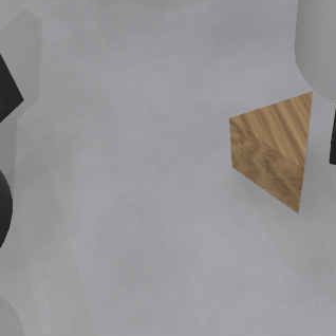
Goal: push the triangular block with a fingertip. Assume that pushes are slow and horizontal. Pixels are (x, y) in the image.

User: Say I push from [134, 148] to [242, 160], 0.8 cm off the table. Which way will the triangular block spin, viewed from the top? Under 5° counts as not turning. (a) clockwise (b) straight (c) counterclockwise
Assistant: b
